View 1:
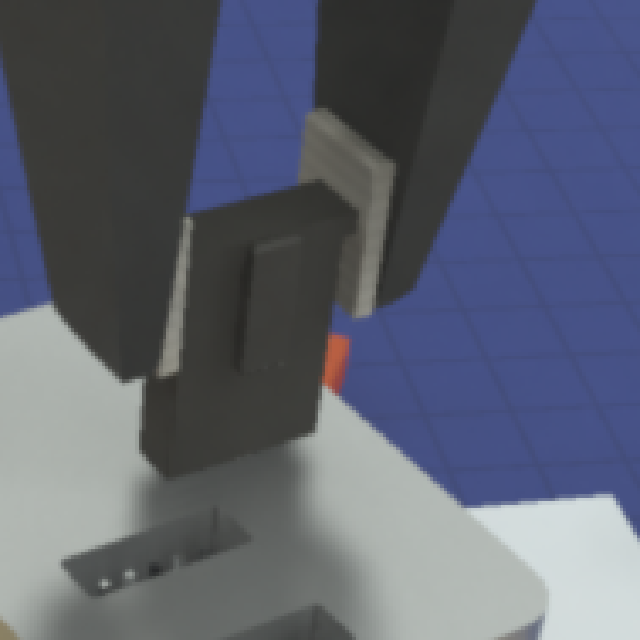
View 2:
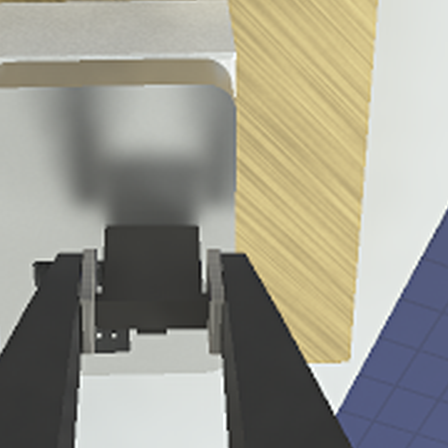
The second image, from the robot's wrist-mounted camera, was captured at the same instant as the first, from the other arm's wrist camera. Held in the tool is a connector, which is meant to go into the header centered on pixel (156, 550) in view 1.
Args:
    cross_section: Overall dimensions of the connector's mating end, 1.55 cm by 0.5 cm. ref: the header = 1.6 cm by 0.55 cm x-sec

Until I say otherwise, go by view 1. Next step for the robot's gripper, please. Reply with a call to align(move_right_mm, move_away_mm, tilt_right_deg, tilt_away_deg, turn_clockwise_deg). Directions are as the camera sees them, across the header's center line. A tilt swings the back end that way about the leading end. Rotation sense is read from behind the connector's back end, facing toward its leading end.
align(-5.1, -13.9, 0, 0, -1)
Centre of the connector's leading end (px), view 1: (227, 443)
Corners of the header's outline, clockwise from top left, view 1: (56, 561), (218, 504), (255, 540), (91, 599)
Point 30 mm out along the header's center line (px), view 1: (183, 223)
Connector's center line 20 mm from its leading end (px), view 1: (250, 236)
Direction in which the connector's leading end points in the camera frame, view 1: [-0.08, 0.68, 0.73]
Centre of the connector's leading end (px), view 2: (152, 236)
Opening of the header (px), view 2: (80, 273)
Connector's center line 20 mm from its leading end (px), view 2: (151, 309)
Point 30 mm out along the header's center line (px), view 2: (68, 390)
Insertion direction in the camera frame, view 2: [-0.02, -0.47, 0.88]
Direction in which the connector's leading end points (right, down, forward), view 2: [-0.02, -0.48, 0.88]
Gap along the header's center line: 1.4 mm
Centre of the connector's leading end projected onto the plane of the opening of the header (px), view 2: (152, 232)
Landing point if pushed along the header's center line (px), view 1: (226, 456)
